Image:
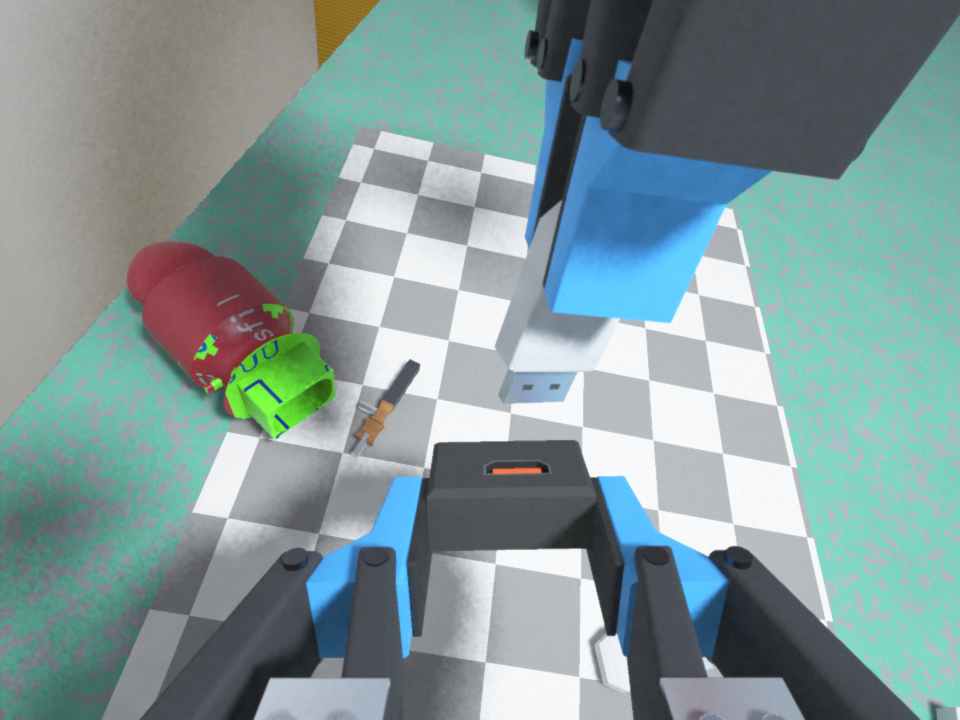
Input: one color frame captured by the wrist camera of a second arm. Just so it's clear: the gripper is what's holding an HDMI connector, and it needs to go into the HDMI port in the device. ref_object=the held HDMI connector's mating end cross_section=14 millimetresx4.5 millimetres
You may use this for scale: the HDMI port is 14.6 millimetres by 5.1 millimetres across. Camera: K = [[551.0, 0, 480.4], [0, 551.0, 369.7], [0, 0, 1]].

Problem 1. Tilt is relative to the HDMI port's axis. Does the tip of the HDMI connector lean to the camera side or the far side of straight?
It leans to the far side, by 10°.
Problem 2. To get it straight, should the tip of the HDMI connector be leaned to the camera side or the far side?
Lean it 10° to the camera side.
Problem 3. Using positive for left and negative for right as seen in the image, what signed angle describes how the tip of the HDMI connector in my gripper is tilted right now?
18°
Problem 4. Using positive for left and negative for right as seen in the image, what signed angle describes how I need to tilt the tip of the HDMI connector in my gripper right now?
-18°
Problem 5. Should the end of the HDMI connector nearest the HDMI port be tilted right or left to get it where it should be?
right
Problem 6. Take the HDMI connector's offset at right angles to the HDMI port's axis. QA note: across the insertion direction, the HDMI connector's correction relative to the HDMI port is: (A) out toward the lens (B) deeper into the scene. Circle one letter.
B
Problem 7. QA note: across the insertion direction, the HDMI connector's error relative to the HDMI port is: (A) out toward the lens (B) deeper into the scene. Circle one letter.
A
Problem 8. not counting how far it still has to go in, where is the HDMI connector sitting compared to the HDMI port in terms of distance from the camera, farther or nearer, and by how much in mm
nearer, 10 mm
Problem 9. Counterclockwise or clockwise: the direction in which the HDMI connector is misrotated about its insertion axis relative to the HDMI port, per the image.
counterclockwise
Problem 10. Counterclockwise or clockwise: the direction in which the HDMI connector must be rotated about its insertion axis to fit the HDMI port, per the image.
clockwise
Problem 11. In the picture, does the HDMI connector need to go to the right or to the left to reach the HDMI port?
It needs to go to the left.
